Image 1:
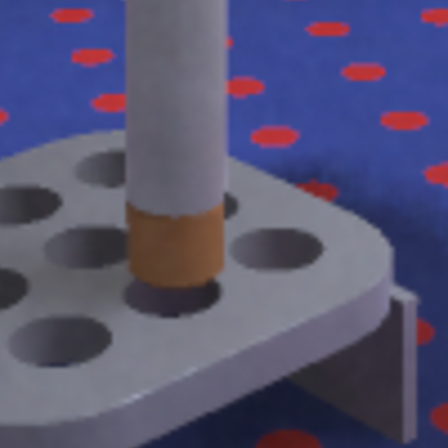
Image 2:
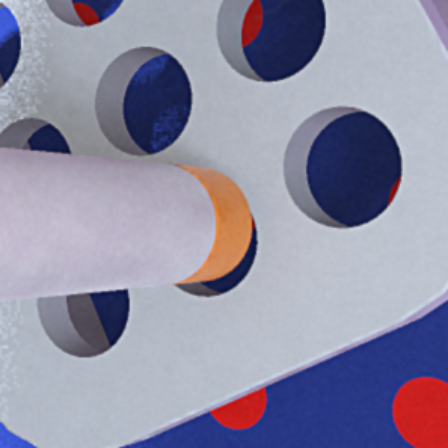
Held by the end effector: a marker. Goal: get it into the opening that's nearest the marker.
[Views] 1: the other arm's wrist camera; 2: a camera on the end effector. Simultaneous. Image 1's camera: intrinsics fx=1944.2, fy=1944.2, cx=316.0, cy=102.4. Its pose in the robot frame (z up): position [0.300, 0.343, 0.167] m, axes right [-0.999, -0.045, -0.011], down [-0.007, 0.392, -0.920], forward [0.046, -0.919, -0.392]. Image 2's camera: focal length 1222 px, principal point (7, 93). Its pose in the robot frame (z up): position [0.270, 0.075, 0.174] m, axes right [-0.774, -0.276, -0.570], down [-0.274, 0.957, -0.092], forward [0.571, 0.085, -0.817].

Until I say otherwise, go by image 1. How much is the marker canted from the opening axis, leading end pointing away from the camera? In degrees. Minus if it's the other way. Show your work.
Leading end at (175, 269)
30 mm back along its center line: (175, 76)
If it were straight, that would be at (167, 77)
The difference has a component of 0.3 px away from the camera
At about 2.74 px/mm, that's 0.3 / 2.74 = 0.1 mm
Its back end leans asin(0.1 / 30) = 0° that way
Answer: 0
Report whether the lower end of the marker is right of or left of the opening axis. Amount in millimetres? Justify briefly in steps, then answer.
Leading end at (175, 269), opening at (172, 292)
Gap along the axis ≈ 2.6 mm
Pushed straight in, it lands at (176, 285)
Its miss has a component of 3.9 px right
Scale that way ≈ 6.96 px/mm
Offset = 3.9 / 6.96 = 0.6 mm
Answer: 0.6 mm right
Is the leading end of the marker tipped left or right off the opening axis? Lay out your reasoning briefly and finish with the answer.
Leading end at (175, 269)
30 mm back along its center line: (175, 76)
If it were straight, that would be at (167, 77)
The difference has a component of 8.8 px right
At about 7.26 px/mm, that's 8.8 / 7.26 = 1.2 mm
Its back end leans asin(1.2 / 30) = 2° that way, so its leading end points left
Answer: left
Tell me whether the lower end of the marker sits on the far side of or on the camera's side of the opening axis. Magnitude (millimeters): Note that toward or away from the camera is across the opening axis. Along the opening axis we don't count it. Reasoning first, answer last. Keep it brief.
Image 1: leading end at (175, 269), opening at (172, 292)
Image 2: leading end at (201, 223), opening at (203, 238)
Let g be the gap along the axis, d the offset away from image 1's camera, and s the offset to the right in image 1
s ≈ 0.6 mm
In image 1 it looks 3.3 mm out along the axis: 0.88 g + 0.48 d = 3.3
In image 2 it looks -1.8 mm across the axis (down is positive): -0.98 d + 0.22 s = -1.8
Solving: g = 2.7 mm, d = 2.0 mm
Answer: 2.0 mm to the far side
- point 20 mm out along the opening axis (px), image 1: (167, 166)
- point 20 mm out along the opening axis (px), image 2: (125, 239)
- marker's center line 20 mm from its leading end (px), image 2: (127, 223)
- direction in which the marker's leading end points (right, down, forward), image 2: [0.54, 0.09, 0.84]
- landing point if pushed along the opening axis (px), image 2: (210, 224)
